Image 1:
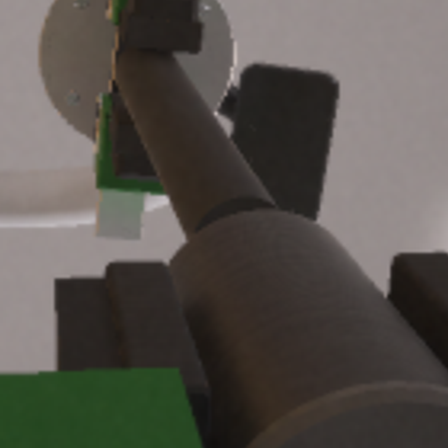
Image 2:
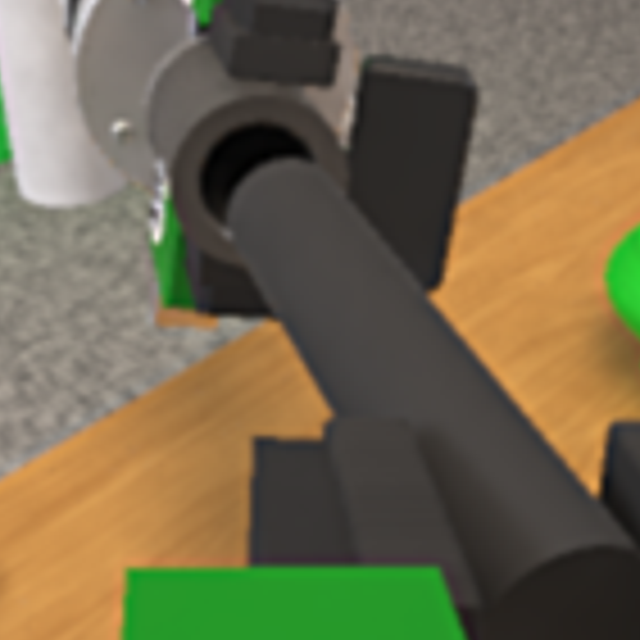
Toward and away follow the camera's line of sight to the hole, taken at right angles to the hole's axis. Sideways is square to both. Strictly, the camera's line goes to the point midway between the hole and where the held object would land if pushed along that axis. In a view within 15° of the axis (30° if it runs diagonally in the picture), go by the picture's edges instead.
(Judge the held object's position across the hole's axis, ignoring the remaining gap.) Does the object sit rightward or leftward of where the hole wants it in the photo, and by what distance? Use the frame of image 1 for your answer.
Rightward, 2.7 mm
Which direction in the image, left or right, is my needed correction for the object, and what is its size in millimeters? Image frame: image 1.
Left, 2.7 mm
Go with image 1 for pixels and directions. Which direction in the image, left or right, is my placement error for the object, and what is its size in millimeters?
Right, 2.7 mm
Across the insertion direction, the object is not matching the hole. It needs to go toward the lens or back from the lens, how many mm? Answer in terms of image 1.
Toward the lens, 2.4 mm.
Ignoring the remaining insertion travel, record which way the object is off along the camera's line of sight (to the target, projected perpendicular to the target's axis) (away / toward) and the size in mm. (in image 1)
Away, 2.4 mm
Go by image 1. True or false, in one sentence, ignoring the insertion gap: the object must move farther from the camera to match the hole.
False, it must not move farther from the camera.
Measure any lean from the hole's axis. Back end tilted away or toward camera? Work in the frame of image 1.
toward
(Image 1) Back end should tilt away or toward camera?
away
